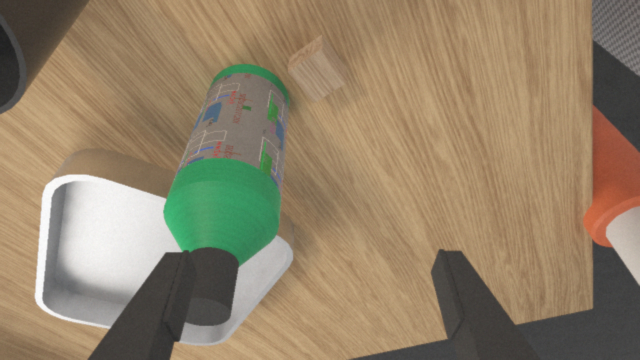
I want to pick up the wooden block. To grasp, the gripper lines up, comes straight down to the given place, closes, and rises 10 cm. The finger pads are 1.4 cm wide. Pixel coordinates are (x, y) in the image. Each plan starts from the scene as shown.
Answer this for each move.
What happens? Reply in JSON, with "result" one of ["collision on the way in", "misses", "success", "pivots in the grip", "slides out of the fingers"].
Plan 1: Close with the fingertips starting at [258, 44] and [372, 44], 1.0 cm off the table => {"result": "slides out of the fingers"}
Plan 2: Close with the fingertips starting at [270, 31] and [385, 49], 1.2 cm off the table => {"result": "slides out of the fingers"}
